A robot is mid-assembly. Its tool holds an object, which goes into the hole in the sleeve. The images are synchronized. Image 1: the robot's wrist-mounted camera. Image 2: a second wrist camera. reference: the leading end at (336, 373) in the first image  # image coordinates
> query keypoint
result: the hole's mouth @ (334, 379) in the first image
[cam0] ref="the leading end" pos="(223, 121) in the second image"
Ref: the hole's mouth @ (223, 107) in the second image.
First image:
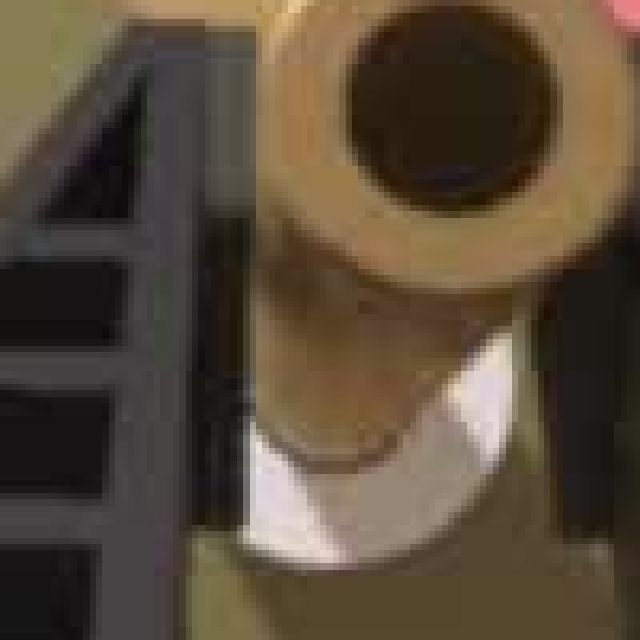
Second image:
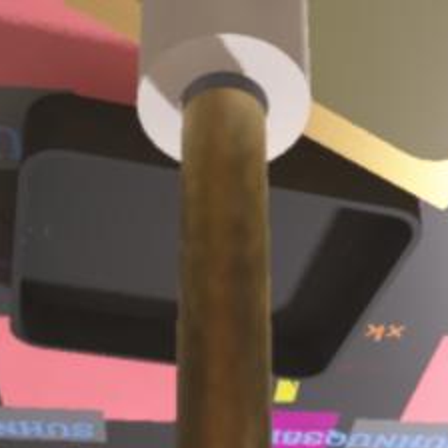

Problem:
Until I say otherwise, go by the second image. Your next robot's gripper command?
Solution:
It's lined up and straight, so slide it straight in.
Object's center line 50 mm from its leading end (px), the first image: (362, 312)
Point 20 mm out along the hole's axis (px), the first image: (343, 359)
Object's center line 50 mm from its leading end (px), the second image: (223, 412)
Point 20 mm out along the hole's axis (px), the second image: (223, 213)
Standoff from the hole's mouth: 2.5 mm
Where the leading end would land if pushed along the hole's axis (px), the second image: (224, 109)
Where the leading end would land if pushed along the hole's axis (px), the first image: (334, 375)
